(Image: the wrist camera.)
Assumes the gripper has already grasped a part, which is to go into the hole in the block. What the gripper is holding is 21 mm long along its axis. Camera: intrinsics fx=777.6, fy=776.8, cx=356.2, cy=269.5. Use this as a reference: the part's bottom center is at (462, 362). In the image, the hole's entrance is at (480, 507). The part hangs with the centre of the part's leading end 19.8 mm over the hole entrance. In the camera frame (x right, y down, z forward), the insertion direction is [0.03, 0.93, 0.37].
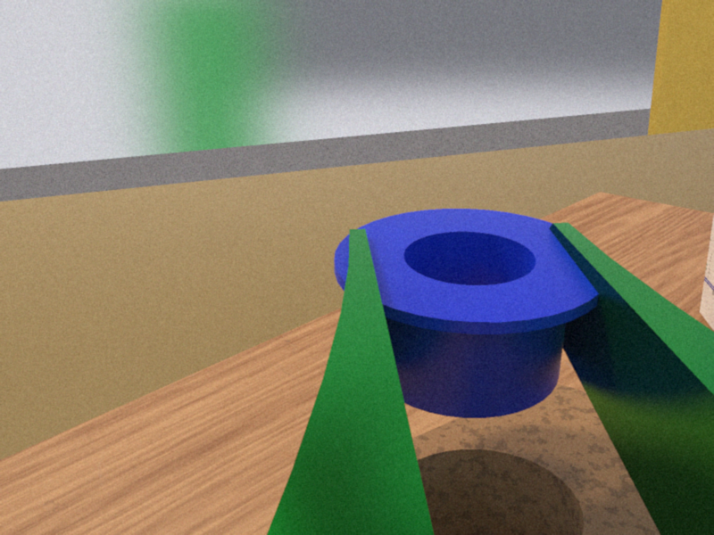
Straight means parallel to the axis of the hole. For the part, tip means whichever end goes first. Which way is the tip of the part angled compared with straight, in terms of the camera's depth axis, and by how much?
Away from the camera, 3°

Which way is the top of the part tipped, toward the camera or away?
toward

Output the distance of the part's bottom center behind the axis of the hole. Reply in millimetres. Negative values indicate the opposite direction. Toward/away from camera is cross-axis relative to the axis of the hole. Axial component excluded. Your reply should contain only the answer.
15

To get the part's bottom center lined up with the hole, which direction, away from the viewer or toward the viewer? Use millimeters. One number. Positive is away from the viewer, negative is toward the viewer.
-15

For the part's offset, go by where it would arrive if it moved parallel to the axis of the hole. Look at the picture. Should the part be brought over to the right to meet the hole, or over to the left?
right

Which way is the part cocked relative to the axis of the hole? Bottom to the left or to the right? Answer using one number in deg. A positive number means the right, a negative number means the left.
-2
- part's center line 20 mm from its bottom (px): (468, 262)
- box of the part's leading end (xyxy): [369, 317, 558, 418]
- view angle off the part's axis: 58°
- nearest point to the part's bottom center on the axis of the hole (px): (483, 408)
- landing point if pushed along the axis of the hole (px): (460, 454)
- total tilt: 4°
